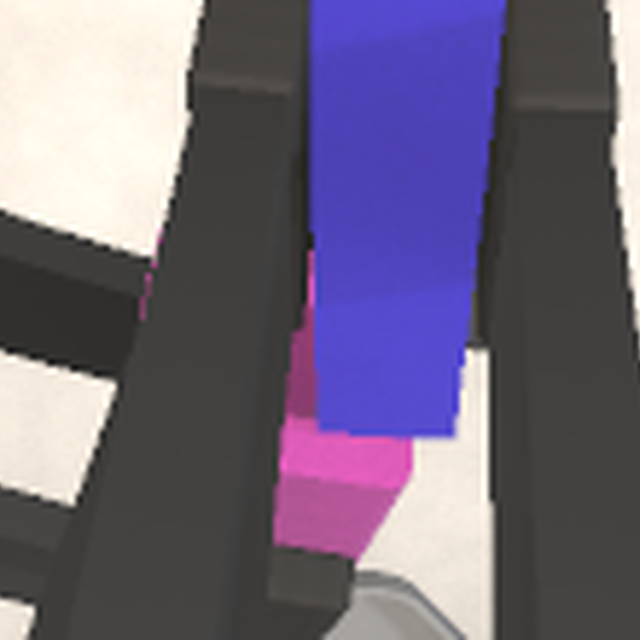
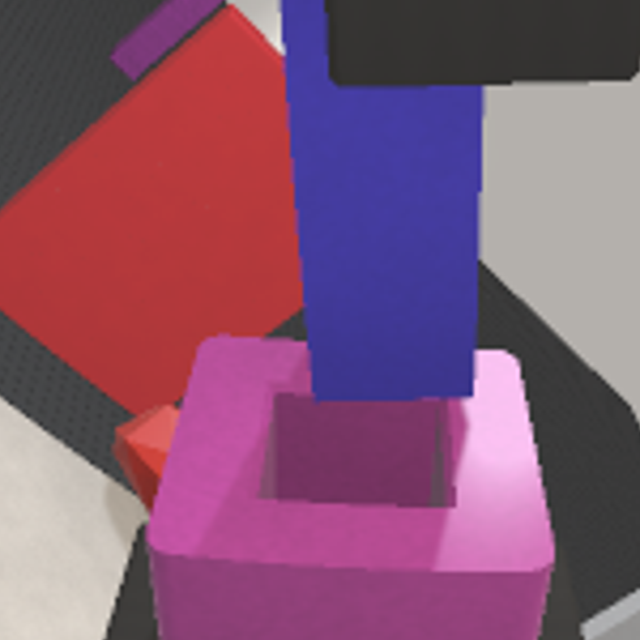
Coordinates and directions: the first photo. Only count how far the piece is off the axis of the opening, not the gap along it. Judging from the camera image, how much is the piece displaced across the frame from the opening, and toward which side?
9.3 mm toward the right
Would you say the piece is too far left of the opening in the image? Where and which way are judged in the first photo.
No
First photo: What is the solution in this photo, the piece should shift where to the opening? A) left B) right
A
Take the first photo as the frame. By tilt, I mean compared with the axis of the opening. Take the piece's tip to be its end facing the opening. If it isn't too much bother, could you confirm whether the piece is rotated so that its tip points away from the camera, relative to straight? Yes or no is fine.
No
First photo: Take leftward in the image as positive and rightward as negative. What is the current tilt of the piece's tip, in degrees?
-10°
